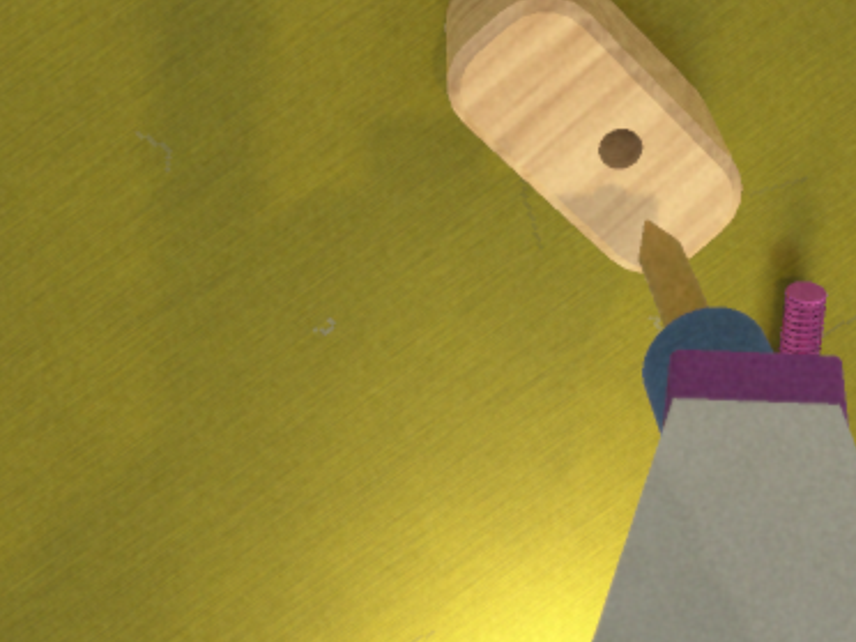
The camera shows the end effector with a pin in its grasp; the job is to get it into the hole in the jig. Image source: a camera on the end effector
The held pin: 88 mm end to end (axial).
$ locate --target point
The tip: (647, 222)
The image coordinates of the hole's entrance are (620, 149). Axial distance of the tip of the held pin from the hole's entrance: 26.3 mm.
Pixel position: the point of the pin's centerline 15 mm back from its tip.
(671, 279)
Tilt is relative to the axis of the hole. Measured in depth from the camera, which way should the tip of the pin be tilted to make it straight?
Away from the camera
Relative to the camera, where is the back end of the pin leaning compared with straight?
Away from the camera
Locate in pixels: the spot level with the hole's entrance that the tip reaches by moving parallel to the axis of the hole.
(622, 143)
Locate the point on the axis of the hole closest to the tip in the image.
(645, 229)
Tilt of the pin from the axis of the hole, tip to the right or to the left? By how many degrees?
3° left
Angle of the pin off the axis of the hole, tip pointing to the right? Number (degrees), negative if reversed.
-3
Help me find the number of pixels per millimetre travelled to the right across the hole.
6.5
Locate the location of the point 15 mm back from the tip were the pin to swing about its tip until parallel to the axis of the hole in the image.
(665, 278)
